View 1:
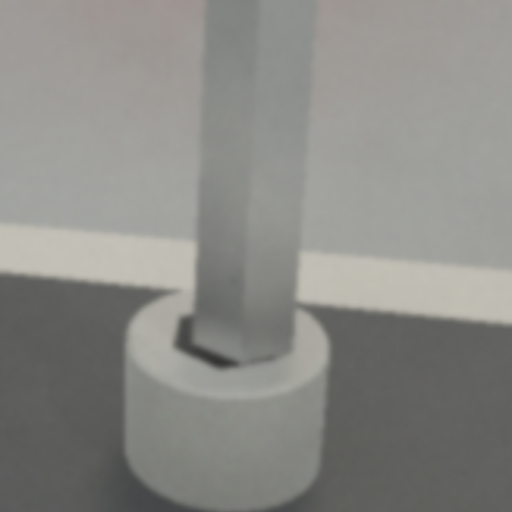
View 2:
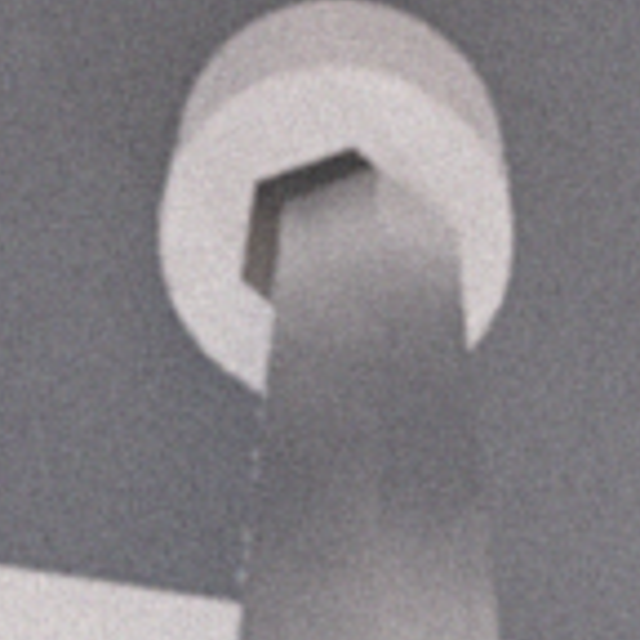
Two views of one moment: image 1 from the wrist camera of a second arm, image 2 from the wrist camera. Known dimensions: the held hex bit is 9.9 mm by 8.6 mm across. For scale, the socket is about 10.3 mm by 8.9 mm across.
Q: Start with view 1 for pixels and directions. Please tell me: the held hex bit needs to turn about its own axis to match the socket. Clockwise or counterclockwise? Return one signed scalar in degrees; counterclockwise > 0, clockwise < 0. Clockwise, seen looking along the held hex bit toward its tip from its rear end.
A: -2

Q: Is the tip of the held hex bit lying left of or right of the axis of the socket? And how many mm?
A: 1.5 mm right

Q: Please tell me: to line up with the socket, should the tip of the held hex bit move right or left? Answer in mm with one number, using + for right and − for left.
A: -1.5

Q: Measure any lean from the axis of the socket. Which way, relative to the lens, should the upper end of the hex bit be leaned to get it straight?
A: Toward the lens

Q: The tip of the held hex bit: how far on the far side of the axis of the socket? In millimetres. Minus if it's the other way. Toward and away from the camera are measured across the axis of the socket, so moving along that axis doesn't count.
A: -0.4
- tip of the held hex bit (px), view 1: (243,338)
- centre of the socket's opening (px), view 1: (226,337)
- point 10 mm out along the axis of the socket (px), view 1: (230,242)
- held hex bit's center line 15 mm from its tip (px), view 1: (251,189)
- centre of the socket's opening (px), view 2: (335,246)
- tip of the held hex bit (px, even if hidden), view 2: (364,259)
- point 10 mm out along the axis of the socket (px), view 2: (331,321)
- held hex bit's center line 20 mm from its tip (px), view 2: (363,407)
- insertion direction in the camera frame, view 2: [-0.01, -0.52, 0.86]
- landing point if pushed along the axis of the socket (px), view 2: (364,257)
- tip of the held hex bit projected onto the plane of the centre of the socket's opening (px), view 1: (243,341)

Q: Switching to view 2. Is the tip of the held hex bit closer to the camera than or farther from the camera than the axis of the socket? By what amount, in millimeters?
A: 0.5 mm farther
